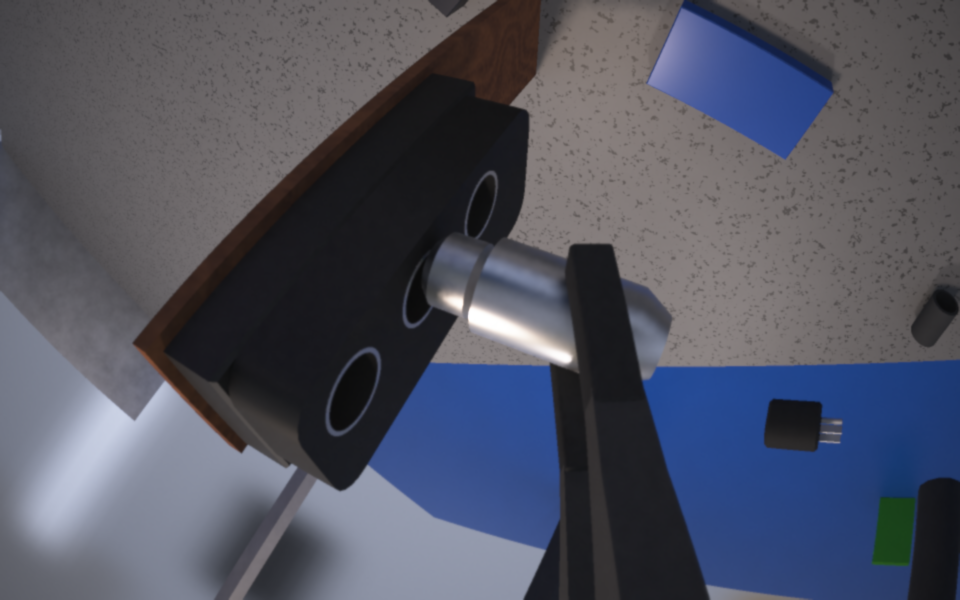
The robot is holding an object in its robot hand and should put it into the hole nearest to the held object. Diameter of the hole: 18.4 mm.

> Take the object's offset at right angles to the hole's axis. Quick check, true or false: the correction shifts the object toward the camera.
False

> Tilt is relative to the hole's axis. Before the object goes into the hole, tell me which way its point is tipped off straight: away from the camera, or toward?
Toward

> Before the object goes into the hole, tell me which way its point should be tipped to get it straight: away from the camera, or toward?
Away

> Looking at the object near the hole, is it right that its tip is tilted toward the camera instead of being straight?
Yes

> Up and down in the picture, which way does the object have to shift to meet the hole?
Down
